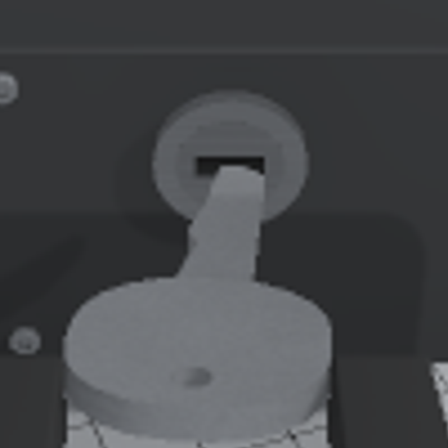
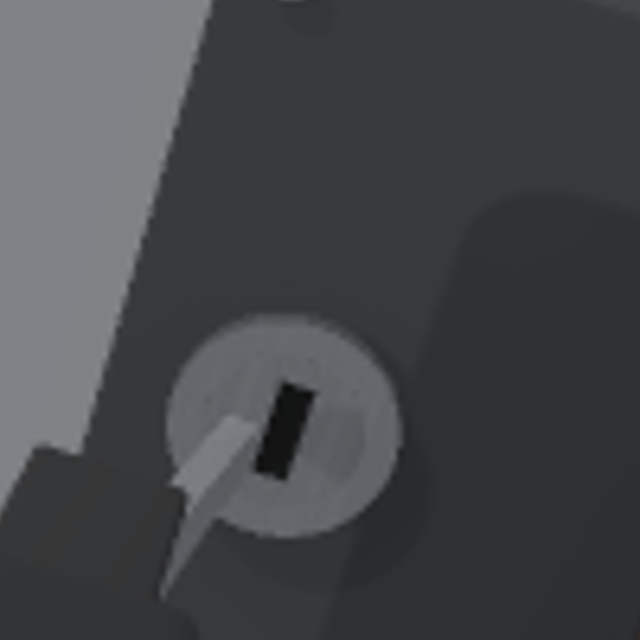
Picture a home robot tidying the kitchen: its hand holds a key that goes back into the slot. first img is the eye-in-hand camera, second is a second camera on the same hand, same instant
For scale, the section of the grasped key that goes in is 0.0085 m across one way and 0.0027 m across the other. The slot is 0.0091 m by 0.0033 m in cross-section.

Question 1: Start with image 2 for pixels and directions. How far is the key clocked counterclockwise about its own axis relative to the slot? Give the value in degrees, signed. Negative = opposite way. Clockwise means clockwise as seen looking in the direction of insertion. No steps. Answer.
0
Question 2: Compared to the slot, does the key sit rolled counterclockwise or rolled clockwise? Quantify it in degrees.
0°
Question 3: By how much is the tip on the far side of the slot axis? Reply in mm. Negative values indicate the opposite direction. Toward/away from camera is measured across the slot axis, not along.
0
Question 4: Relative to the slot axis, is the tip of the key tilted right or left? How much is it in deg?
Right, 13°
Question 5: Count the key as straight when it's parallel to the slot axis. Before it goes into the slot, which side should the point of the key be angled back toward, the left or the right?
It should be angled back toward the left.
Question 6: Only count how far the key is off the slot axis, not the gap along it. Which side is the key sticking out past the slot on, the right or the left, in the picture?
left
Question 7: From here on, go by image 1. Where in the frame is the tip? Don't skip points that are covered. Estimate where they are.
(231, 175)
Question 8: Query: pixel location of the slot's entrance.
(230, 166)
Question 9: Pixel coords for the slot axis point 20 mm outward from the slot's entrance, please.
(233, 260)
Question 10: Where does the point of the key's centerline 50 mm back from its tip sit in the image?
(196, 370)
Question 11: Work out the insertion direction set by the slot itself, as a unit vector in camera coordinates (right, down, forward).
[0.00, -0.60, 0.80]
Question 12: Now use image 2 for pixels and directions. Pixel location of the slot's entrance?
(283, 431)
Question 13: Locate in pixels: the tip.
(240, 449)
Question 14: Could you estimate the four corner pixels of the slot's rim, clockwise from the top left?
(280, 380), (316, 391), (286, 482), (250, 471)
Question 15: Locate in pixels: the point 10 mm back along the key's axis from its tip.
(201, 497)
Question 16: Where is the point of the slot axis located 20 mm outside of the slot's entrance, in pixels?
(267, 526)
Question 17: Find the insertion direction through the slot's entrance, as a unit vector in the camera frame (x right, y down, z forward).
[-0.02, -0.41, 0.91]
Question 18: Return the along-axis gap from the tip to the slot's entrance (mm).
7 mm
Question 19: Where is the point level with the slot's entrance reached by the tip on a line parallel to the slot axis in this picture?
(246, 419)
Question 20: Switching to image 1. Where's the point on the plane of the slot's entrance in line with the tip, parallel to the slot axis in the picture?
(230, 145)
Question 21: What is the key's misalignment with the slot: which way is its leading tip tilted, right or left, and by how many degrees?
Right, 5 degrees
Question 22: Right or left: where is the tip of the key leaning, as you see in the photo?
right
